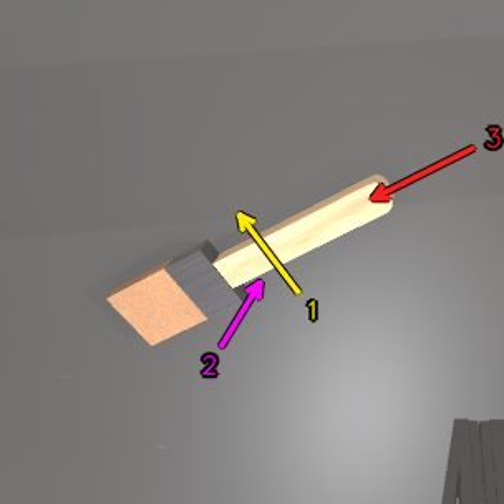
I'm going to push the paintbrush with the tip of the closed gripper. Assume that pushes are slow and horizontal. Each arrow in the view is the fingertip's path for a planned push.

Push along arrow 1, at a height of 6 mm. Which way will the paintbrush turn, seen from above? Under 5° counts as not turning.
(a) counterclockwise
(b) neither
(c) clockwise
a
